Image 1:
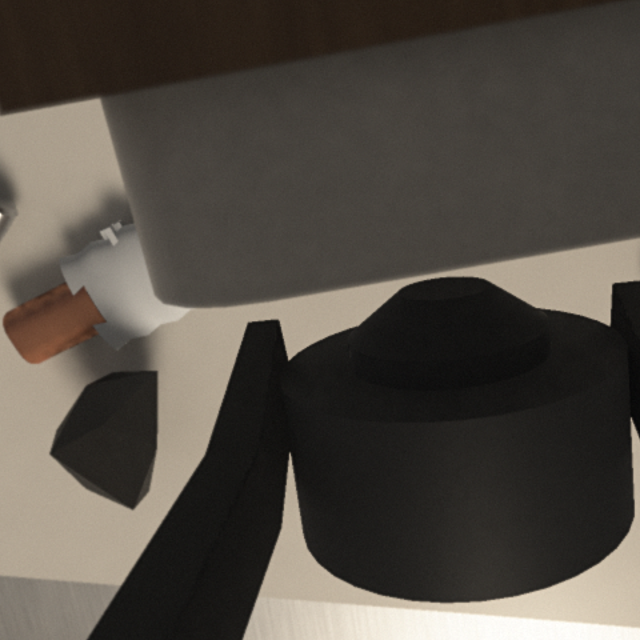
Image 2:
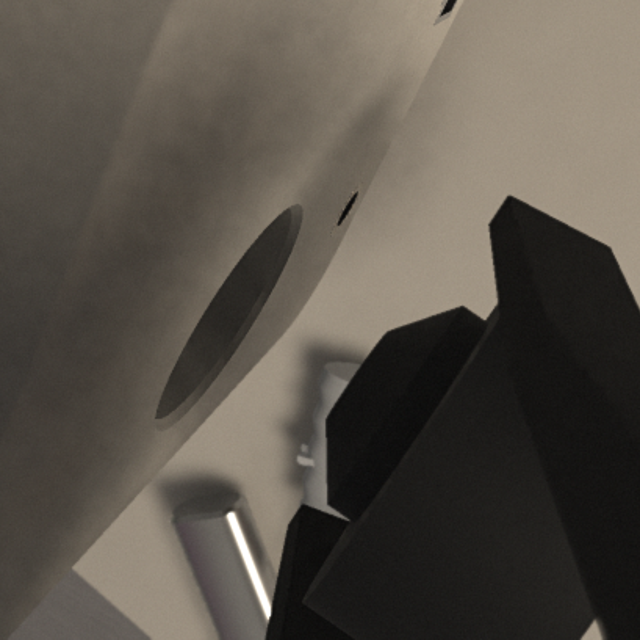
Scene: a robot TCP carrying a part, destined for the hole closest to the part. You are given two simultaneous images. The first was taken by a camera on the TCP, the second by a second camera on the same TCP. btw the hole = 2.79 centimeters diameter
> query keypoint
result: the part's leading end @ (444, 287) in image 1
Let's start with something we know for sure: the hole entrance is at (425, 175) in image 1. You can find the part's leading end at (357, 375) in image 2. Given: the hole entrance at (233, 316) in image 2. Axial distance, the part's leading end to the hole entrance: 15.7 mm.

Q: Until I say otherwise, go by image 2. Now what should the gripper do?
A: Swing the part's back end 5° up in the image, pivoting on its leading end. Shift the part 1 mm down in the image and 2 mm closer to the camera. Then push it straight in.
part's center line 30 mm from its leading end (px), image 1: (464, 489)
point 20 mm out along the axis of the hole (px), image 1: (450, 322)
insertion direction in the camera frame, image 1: [-0.17, -0.94, -0.29]
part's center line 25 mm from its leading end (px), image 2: (532, 495)
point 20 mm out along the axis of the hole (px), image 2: (383, 402)
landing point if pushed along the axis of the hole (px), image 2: (241, 308)
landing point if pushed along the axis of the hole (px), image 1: (424, 172)
